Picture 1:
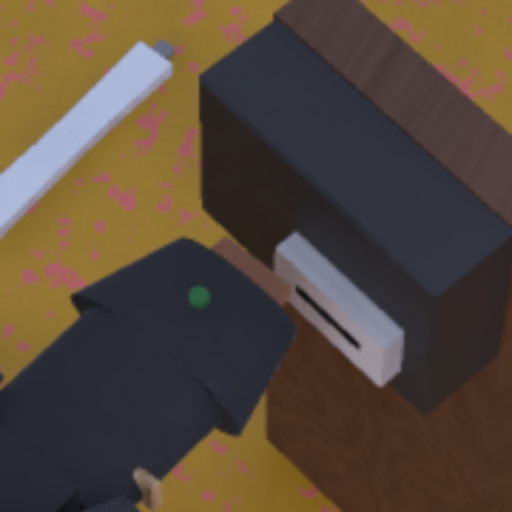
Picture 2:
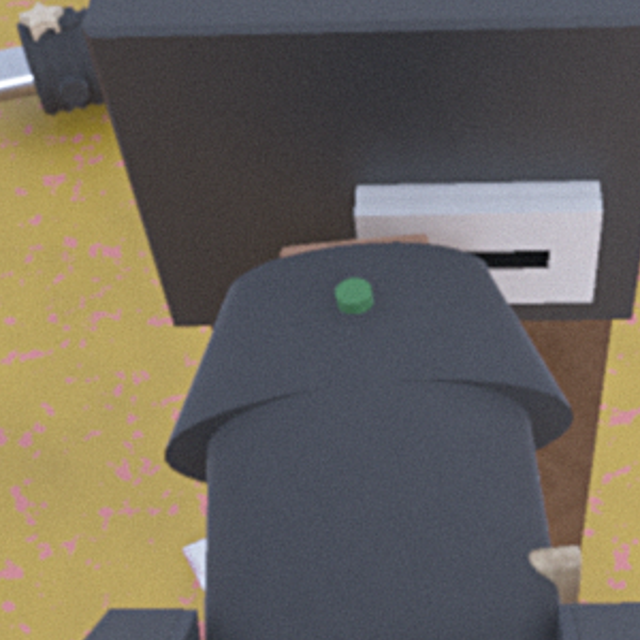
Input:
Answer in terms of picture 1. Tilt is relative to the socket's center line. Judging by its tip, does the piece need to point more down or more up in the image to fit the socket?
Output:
down

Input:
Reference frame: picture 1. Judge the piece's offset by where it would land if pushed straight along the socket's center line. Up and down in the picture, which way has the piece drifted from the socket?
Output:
Up

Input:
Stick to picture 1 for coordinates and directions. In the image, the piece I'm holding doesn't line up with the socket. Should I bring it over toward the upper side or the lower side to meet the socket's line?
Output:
lower
